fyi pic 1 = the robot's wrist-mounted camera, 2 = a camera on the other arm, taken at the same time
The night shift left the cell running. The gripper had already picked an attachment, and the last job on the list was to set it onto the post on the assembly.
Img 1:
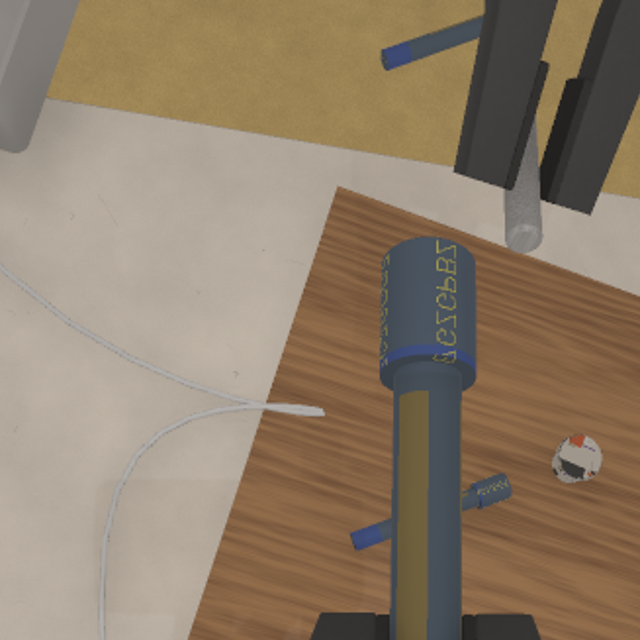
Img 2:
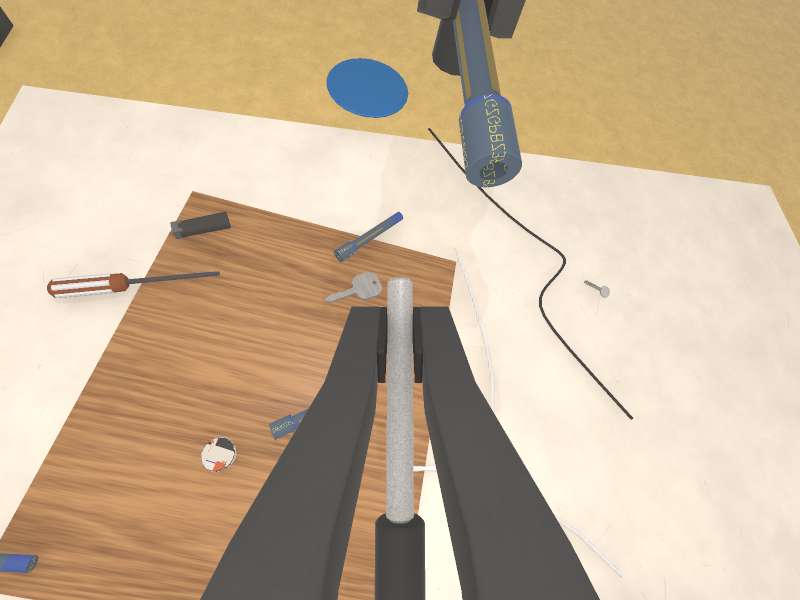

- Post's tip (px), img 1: [524, 242]
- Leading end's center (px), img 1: [428, 265]
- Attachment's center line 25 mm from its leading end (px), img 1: [427, 429]
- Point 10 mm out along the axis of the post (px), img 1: [526, 287]
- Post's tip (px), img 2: [400, 279]
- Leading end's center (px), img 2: [493, 171]
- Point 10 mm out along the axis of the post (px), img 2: [400, 244]
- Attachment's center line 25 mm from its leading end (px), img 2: [481, 93]
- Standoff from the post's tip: 24.2 mm
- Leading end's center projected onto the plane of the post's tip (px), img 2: [498, 266]
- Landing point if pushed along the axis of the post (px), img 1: [429, 140]

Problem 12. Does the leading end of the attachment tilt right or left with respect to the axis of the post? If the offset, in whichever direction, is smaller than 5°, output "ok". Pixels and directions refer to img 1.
ok

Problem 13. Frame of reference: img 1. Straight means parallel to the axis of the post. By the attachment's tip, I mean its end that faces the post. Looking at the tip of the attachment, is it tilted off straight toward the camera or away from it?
Toward

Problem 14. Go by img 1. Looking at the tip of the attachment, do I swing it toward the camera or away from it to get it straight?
Away

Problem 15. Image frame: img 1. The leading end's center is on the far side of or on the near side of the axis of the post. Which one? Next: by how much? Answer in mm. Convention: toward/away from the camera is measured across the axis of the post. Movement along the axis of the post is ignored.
22.1 mm to the near side
